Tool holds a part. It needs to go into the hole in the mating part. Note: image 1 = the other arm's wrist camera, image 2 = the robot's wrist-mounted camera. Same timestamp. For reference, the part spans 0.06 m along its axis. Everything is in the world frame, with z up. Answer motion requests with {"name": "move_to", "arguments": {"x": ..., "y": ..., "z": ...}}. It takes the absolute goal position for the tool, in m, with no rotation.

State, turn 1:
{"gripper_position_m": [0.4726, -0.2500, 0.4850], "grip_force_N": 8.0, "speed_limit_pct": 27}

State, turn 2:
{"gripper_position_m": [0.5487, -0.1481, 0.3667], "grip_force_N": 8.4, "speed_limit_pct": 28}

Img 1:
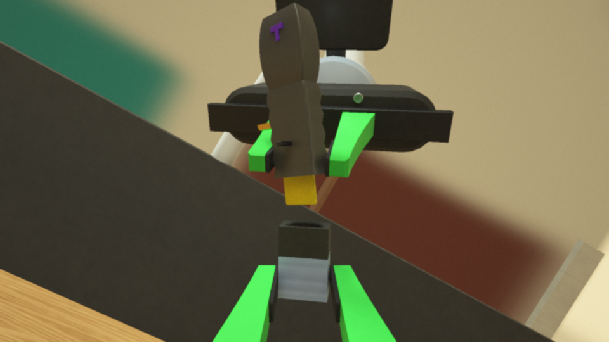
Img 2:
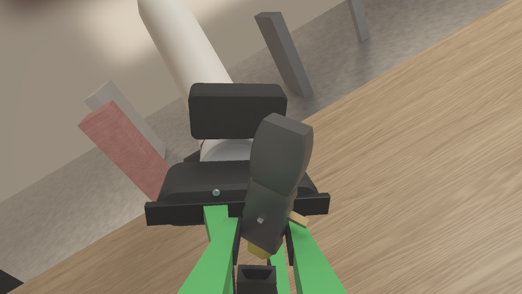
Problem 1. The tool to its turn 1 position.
{"name": "move_to", "arguments": {"x": 0.4726, "y": -0.2500, "z": 0.4850}}
